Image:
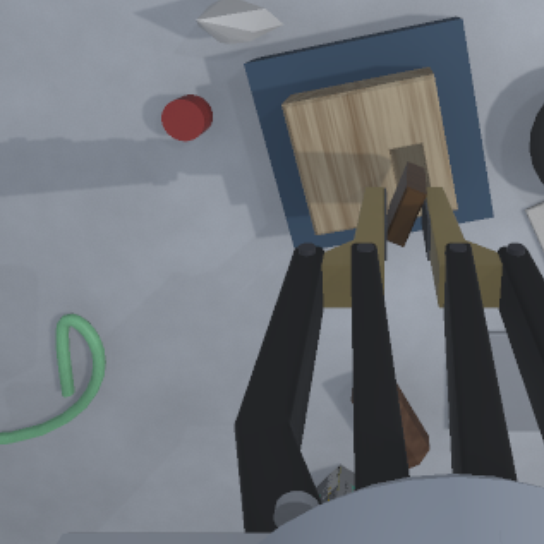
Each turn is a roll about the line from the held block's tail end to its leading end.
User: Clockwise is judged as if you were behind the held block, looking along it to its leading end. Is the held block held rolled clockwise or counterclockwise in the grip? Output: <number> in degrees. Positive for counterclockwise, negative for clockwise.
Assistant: -21.7
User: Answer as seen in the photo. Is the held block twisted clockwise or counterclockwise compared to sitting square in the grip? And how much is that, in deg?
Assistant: Clockwise, 21.7°
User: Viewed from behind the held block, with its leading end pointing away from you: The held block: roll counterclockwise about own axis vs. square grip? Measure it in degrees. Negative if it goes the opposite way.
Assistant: -21.7
